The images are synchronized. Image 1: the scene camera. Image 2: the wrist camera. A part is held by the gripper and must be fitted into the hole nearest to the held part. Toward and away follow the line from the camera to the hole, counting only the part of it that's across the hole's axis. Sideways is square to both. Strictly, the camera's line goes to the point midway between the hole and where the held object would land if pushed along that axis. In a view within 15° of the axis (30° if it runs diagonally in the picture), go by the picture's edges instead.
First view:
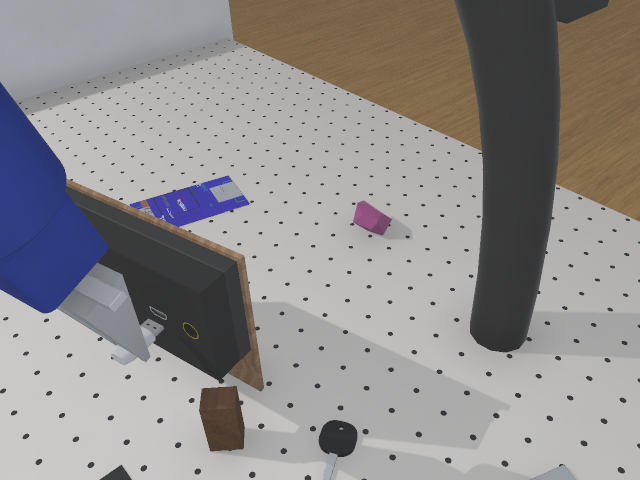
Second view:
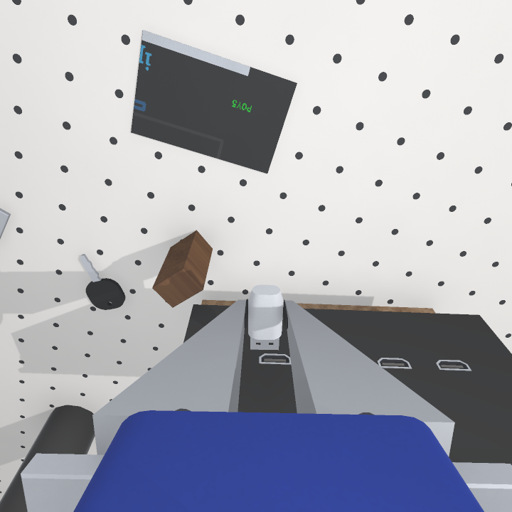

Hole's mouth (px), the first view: (158, 313)
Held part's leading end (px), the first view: (156, 324)
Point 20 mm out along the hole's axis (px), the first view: (136, 331)
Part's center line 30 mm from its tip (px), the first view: (123, 354)
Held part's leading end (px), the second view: (264, 346)
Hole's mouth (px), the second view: (275, 358)
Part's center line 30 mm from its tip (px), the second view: (265, 298)
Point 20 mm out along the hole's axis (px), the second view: (278, 329)
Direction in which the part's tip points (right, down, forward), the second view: [-0.01, 0.86, 0.50]
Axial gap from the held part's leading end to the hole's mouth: 7.7 mm
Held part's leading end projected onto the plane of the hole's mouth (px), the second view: (263, 357)
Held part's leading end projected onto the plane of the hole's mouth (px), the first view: (164, 317)

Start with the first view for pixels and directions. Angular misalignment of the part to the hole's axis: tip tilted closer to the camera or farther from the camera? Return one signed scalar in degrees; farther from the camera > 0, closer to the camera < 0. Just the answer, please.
1

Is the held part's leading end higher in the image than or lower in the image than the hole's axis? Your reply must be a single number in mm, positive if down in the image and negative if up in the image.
4.7

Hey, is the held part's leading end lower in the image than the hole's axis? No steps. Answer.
Yes

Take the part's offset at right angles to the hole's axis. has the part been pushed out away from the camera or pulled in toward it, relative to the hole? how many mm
pulled in toward the camera, 3.5 mm

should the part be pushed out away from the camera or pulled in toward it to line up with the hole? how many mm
pushed out away from the camera, 3.5 mm
